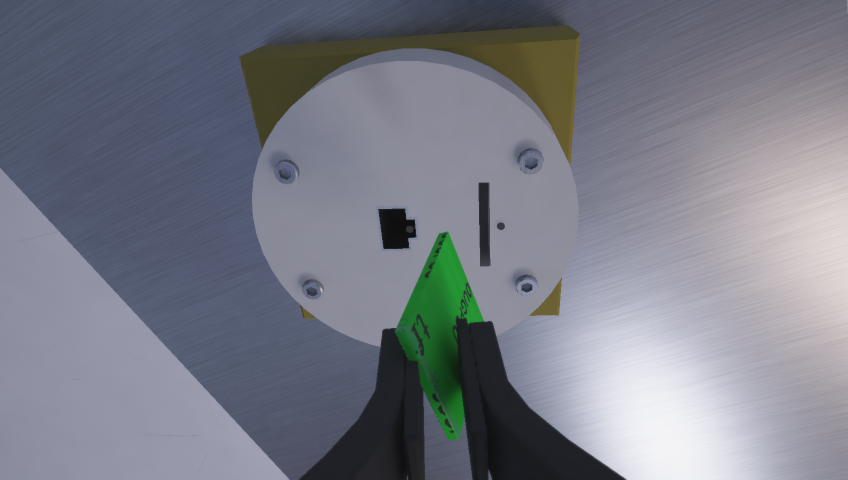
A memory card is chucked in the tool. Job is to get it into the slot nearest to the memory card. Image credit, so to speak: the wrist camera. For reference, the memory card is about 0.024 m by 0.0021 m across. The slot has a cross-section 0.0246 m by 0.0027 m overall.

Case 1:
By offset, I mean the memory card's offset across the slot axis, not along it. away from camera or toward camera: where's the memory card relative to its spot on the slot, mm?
toward camera, 1.1 mm
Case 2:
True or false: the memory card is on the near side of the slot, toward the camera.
True
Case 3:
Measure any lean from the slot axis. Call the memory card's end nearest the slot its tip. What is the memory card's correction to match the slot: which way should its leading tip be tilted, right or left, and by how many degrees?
Left, 9.7 degrees
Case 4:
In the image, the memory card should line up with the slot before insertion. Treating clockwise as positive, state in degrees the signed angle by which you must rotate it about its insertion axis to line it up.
+17.6°
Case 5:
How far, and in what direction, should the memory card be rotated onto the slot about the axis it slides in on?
17.6 degrees clockwise
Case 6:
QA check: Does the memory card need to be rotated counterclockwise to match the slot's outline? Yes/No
No
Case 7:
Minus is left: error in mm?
-5.4 mm
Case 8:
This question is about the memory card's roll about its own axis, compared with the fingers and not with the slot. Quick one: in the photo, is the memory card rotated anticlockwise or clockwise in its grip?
It's rotated anticlockwise in its grip.
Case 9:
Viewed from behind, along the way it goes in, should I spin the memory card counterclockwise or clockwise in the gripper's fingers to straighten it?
clockwise
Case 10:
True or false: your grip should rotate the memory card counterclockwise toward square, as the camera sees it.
False
